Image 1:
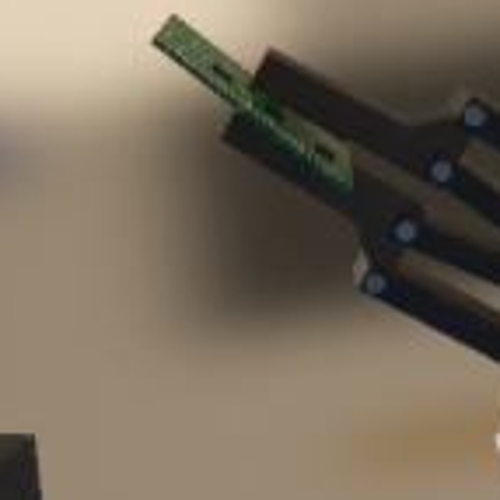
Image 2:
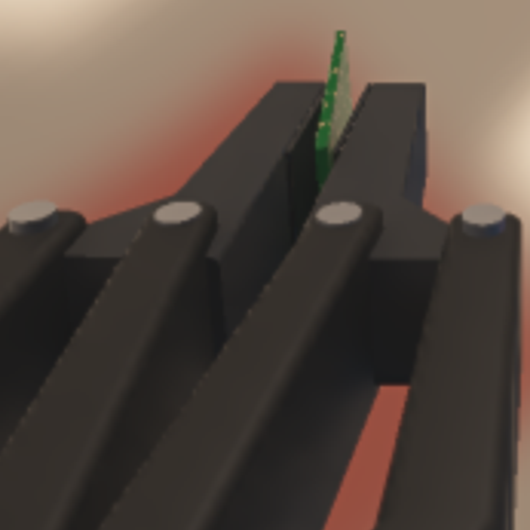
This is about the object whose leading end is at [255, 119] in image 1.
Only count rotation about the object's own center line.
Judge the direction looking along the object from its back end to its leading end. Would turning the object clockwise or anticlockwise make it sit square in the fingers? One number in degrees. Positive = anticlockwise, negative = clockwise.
-9
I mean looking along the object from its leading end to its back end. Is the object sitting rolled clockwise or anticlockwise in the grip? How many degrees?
clockwise, 9°
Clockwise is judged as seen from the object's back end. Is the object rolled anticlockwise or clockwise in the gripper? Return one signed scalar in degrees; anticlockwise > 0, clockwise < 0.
9
